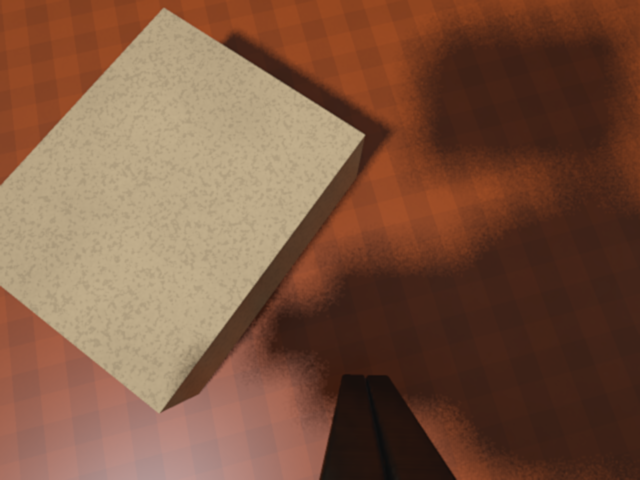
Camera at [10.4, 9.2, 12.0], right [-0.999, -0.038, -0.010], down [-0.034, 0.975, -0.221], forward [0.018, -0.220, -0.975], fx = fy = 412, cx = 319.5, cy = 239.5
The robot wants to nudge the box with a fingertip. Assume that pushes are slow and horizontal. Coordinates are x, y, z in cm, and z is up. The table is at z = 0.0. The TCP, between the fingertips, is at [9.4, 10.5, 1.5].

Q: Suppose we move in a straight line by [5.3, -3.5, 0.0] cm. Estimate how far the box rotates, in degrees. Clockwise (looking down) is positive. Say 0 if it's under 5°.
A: 19
